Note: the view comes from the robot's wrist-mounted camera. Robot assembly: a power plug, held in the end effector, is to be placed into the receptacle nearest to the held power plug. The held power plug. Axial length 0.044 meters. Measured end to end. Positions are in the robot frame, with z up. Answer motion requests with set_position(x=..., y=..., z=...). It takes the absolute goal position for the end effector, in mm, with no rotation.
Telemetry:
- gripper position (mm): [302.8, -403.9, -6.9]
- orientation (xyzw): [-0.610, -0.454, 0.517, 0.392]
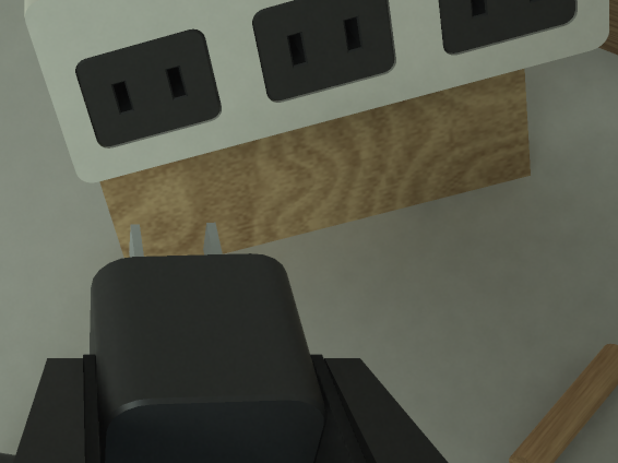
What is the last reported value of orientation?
[-0.610, -0.454, 0.517, 0.392]
